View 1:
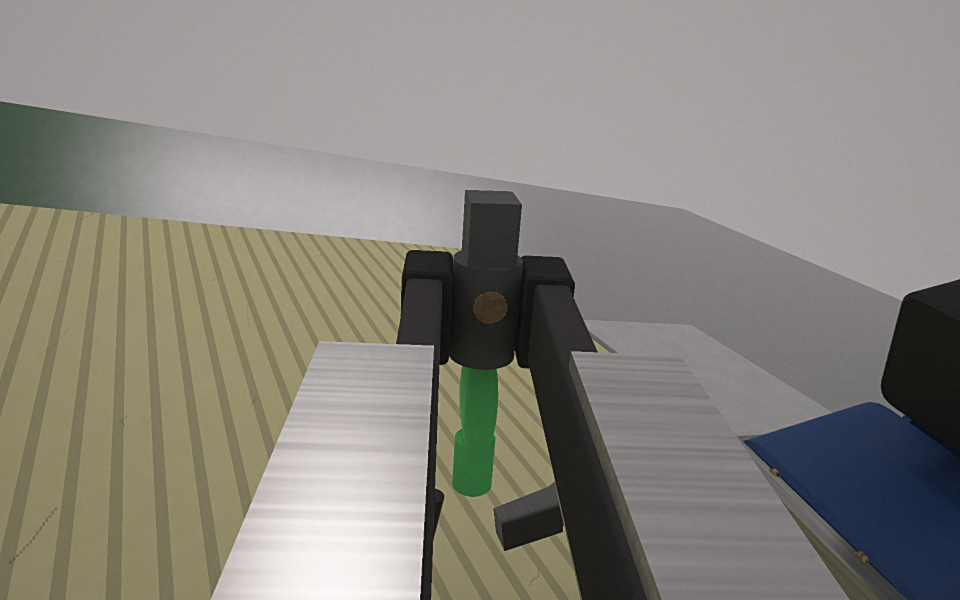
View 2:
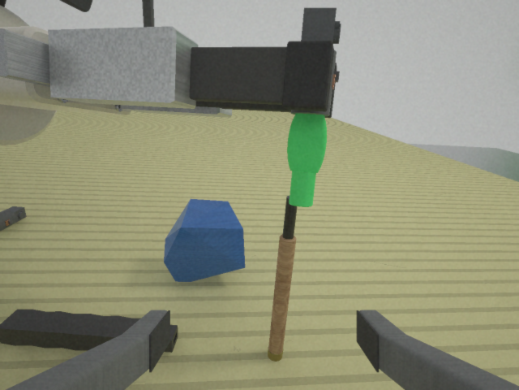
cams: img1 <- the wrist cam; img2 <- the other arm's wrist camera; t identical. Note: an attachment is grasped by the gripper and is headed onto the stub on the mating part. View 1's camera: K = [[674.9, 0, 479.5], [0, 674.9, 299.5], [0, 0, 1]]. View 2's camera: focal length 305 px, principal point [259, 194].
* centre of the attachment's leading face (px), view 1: [471, 484]
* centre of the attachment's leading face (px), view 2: [300, 204]
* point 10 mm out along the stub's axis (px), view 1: [442, 459]
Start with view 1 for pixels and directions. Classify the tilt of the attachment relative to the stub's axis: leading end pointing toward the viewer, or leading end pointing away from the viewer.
away
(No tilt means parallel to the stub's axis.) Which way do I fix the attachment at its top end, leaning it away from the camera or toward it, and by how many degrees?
Away from the camera, 4°
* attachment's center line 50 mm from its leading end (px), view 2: [313, 78]
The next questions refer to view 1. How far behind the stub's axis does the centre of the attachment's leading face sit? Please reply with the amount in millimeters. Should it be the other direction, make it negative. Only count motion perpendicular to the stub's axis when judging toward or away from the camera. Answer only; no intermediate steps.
6.7
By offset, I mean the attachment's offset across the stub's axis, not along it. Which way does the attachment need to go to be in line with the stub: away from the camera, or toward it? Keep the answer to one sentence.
It needs to go toward the camera.
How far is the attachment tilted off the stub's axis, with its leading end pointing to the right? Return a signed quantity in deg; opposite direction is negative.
9
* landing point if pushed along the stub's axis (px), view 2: [300, 206]
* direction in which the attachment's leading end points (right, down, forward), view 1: [-0.06, 0.93, 0.37]
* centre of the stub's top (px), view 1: [433, 494]
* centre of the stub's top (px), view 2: [292, 197]
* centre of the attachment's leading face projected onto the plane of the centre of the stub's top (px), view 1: [470, 488]
